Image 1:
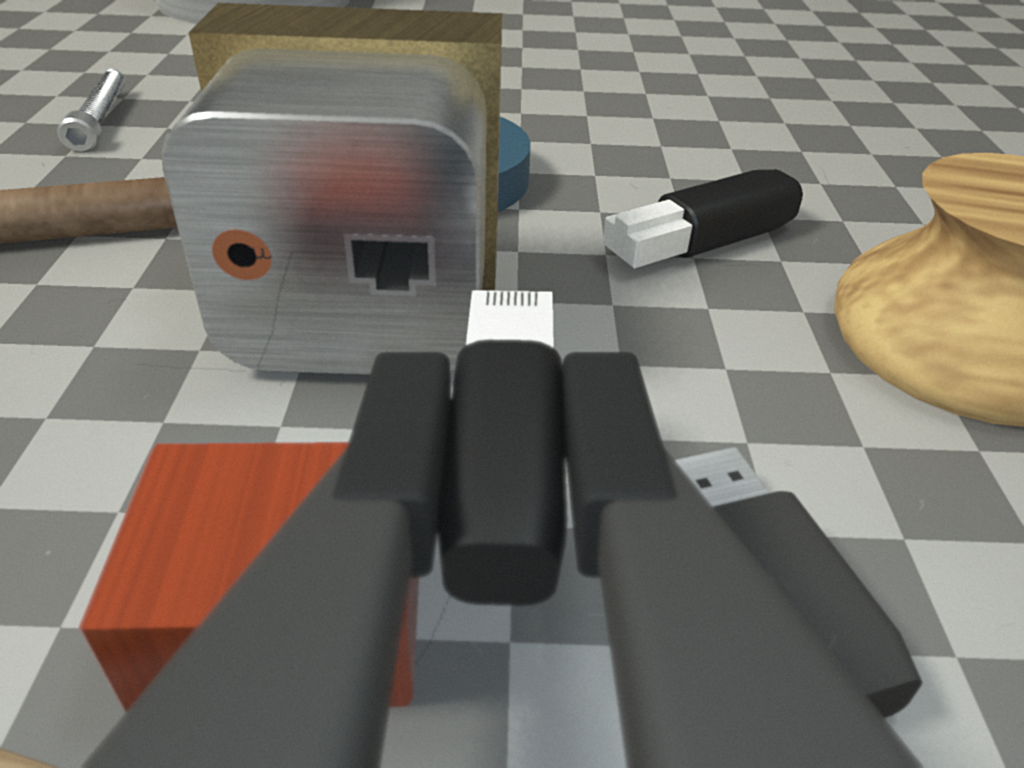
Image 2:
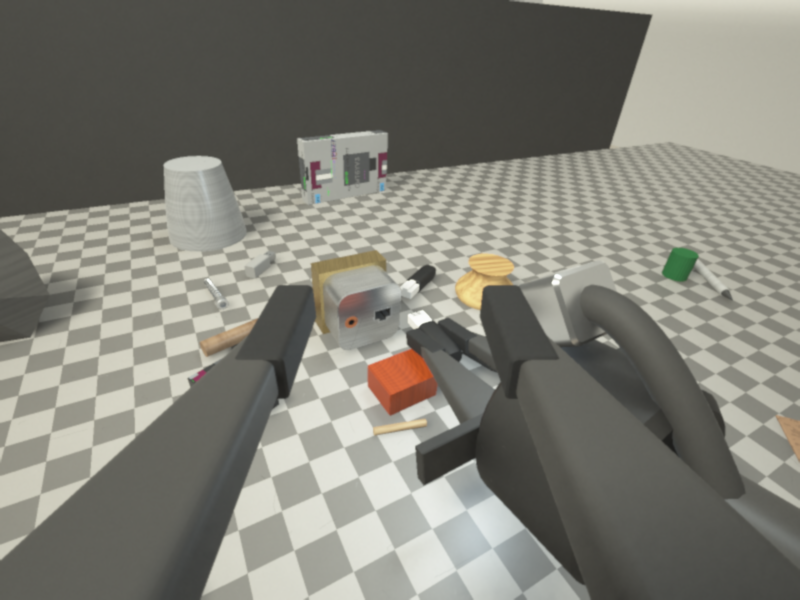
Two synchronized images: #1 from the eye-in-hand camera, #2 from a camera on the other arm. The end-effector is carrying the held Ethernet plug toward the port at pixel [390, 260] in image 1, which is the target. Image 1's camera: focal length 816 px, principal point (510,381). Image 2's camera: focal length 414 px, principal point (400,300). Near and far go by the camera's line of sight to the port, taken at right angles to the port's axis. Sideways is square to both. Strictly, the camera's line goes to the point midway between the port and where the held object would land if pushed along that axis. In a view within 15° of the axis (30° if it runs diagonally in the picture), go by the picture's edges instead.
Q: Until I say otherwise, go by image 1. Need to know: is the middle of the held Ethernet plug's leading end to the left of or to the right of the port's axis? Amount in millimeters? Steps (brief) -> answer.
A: Tip at (512,309), port at (390,260)
Gap along the axis ≈ 11.1 mm
Pushed straight in, it lands at (513,268)
Its miss has a component of 122.4 px to the right
Scale that way ≈ 6.31 px/mm
Offset = 122.4 / 6.31 = 19.4 mm
Final answer: Right, 19.4 mm
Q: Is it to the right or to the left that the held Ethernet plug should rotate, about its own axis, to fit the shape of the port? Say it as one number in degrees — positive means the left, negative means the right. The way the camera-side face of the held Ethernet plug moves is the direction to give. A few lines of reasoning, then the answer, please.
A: Across its tip, its midline runs from (473,308) to (551,309)
Matched to the port, that would run from (473,307) to (551,310)
So it's rolled about 2° to the left
Final answer: -2
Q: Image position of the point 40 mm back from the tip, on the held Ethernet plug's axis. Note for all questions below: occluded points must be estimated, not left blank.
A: (502,515)
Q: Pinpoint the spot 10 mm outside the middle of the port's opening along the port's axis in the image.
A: (382,295)
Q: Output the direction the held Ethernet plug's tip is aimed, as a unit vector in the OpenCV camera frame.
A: [0.03, -0.64, 0.76]
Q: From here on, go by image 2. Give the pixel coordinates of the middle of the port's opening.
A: (382,313)
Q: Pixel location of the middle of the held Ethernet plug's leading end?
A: (415,316)
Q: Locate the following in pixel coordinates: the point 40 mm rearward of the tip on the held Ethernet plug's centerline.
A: (446,350)
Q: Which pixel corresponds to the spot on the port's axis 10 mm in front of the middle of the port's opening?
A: (389,321)
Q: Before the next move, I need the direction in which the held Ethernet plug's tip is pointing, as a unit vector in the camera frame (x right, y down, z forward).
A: [-0.47, -0.51, 0.72]
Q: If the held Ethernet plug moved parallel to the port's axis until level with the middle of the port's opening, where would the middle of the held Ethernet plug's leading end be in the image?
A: (407,307)
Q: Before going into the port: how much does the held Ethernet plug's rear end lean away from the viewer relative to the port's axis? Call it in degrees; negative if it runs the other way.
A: 0
